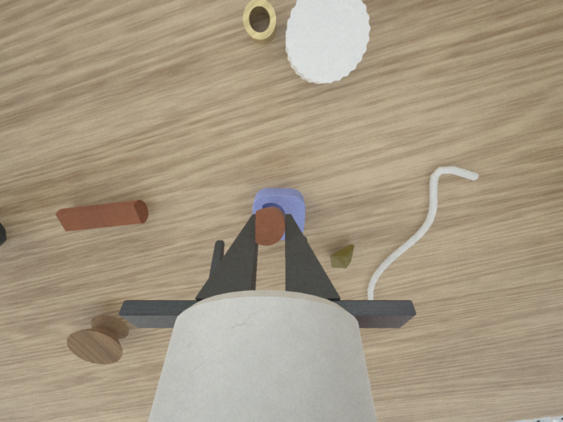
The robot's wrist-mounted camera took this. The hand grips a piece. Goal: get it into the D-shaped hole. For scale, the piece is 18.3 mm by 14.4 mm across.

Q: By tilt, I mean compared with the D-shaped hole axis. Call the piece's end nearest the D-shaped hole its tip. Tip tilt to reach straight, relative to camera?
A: 25.1° toward the camera.

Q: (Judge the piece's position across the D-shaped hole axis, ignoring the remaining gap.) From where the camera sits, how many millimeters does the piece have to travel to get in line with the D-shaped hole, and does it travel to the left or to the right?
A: 1.3 mm, to the left

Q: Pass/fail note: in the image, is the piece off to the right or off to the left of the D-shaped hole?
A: Off to the right

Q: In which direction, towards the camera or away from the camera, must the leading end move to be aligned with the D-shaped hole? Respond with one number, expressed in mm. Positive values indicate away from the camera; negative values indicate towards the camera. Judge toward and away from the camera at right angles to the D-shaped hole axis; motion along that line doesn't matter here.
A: -0.9
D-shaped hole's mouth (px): [271, 215]
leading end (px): [272, 219]
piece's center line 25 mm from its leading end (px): [270, 221]
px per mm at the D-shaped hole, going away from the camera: 1.2
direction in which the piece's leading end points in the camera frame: [0.01, -0.03, 1.00]
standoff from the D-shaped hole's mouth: 4.1 mm
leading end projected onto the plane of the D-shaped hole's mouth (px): [272, 216]
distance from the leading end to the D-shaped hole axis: 1.6 mm
